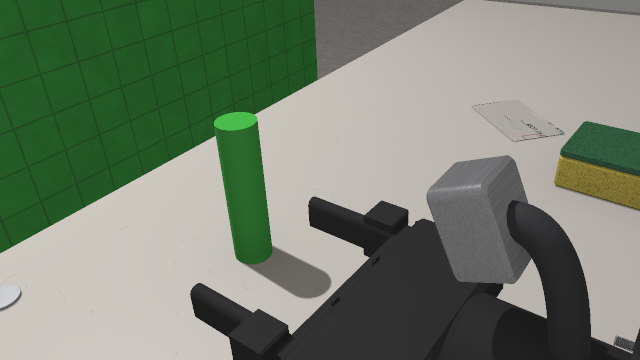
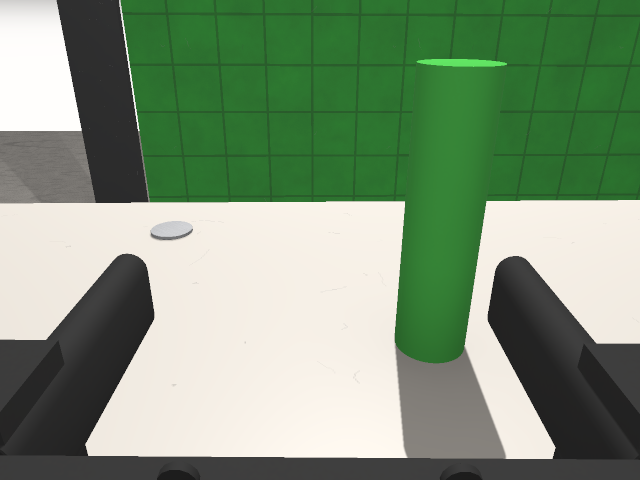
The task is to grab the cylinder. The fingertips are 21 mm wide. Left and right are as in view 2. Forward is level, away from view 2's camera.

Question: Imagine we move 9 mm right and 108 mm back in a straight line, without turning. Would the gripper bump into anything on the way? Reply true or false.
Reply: false
